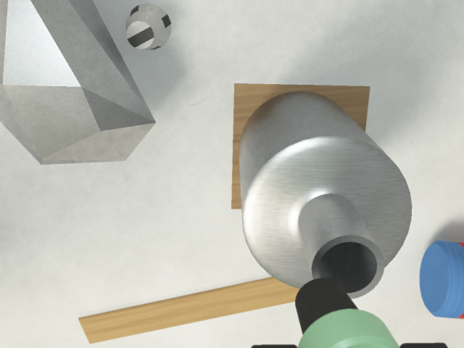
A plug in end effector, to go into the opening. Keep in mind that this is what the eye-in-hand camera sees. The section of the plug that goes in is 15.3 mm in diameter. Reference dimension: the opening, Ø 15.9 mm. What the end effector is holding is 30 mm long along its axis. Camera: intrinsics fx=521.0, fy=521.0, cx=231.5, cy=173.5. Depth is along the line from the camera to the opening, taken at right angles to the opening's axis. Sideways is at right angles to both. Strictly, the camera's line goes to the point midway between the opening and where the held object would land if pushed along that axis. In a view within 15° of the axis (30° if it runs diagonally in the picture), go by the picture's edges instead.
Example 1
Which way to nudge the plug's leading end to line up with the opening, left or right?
right
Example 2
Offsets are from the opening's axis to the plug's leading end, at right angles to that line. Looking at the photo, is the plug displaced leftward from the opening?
Yes
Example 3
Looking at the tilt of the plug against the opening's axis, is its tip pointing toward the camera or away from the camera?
toward
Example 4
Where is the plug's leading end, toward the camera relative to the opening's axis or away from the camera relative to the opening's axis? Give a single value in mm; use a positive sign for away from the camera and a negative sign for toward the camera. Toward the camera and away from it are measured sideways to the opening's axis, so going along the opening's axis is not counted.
0.3
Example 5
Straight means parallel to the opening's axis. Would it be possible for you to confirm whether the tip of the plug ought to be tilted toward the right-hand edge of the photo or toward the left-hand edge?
It ought to be tilted toward the right-hand edge.
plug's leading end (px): [320, 300]
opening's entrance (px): [347, 268]
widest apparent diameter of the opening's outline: 59 px
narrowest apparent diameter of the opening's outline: 51 px
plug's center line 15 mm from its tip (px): [337, 336]
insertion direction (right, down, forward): [0.00, -0.33, 0.94]
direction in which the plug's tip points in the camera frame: [-0.11, -0.33, 0.94]
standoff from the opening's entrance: 10.1 mm
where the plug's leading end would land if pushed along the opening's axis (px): [314, 279]
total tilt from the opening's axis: 6°
